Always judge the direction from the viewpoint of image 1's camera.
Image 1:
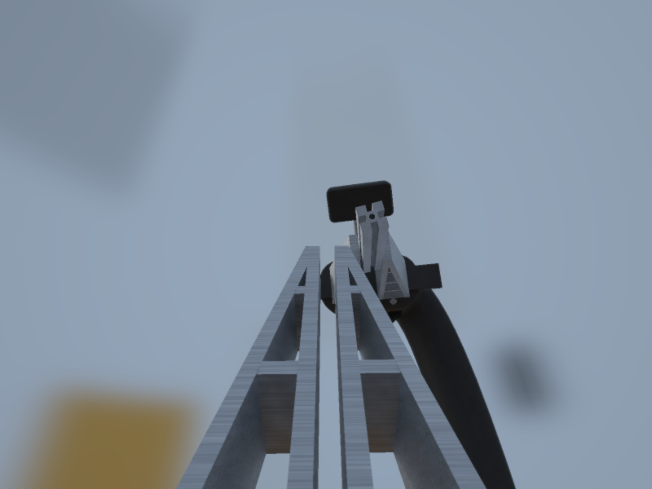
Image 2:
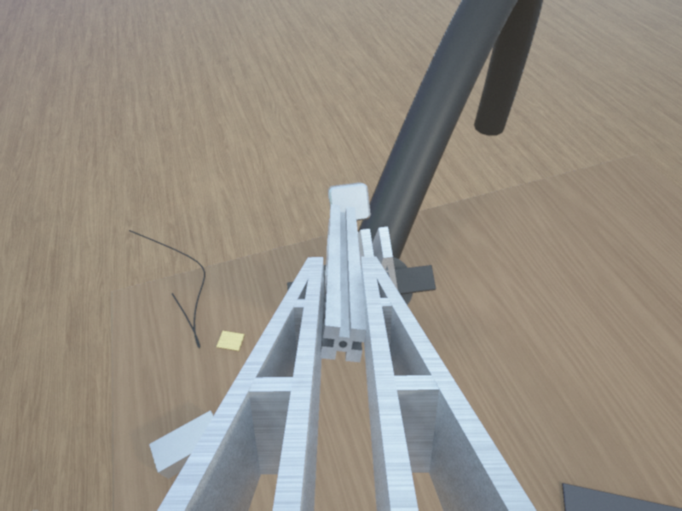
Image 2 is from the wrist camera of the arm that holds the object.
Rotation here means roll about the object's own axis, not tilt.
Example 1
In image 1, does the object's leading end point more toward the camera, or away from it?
toward

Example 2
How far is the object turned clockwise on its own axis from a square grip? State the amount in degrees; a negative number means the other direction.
-9

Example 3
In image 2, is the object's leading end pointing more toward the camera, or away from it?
away
